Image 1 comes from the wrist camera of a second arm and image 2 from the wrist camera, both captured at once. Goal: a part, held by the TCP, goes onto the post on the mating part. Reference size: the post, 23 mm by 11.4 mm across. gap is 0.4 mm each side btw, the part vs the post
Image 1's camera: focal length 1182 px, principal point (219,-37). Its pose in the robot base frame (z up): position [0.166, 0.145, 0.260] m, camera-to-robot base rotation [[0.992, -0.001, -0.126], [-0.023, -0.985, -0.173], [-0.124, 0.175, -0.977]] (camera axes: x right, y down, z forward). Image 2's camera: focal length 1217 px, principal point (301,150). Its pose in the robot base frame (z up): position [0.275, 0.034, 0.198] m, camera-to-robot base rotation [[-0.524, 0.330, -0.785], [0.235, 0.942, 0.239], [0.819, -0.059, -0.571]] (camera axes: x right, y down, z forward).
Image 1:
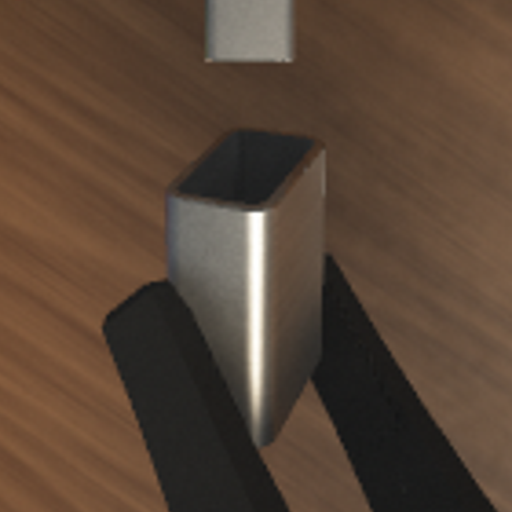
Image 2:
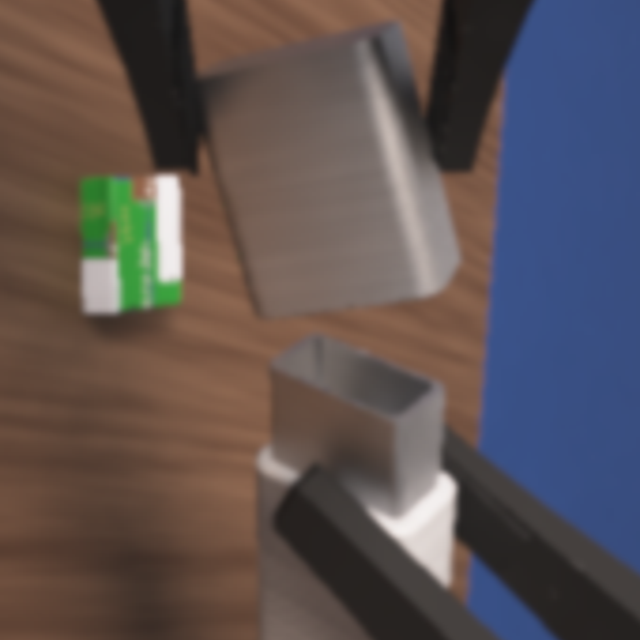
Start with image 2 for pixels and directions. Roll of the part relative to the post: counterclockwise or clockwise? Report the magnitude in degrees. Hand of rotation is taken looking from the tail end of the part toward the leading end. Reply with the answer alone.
counterclockwise, 21°

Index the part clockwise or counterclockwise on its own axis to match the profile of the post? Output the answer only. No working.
clockwise

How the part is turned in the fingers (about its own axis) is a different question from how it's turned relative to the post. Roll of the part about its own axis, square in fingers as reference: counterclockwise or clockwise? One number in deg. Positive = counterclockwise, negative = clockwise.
-19

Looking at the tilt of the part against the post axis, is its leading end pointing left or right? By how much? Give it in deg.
right, 16°

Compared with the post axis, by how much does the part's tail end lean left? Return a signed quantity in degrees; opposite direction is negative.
16

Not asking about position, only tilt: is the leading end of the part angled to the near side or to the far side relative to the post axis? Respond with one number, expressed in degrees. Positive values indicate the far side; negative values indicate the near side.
-11

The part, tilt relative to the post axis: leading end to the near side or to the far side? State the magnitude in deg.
near side, 11°
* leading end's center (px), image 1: (248,164)
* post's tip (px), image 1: (247,60)
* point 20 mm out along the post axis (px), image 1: (246,211)
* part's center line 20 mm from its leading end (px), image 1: (248,300)
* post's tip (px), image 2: (355,375)
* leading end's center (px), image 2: (357,288)
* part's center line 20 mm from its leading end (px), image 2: (318,145)
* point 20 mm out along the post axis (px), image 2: (358,245)
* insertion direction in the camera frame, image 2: [0.00, 0.92, 0.39]
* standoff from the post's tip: 14 mm
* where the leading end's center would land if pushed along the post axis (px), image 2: (355,376)
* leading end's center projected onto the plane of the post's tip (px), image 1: (249,60)
